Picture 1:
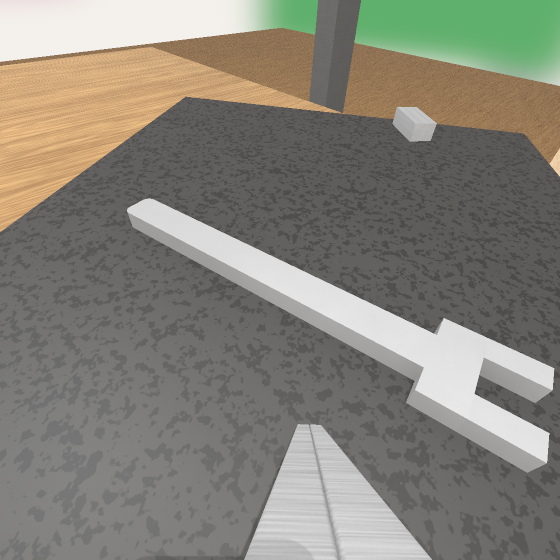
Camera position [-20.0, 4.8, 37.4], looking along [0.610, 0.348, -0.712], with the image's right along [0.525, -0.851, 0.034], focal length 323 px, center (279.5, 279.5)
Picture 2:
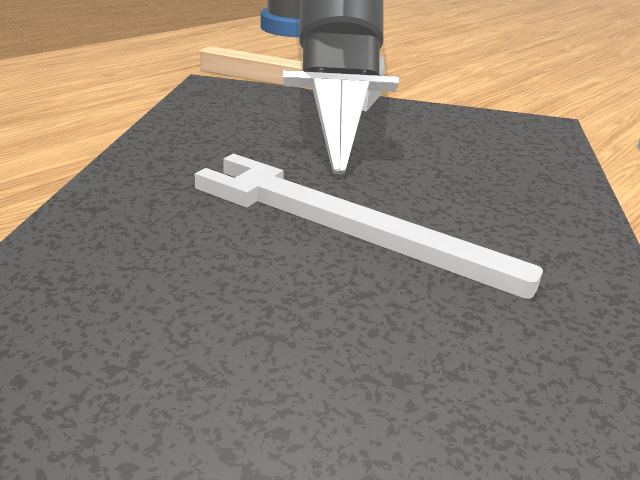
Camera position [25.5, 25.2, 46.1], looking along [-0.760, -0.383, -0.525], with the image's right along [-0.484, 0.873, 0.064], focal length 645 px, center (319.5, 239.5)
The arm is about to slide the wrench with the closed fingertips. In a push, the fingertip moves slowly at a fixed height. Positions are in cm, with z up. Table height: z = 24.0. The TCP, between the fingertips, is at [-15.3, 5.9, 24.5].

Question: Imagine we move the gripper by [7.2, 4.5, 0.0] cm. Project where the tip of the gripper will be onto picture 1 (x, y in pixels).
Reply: [298, 277]

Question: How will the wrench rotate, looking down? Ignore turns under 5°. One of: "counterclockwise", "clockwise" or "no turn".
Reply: no turn
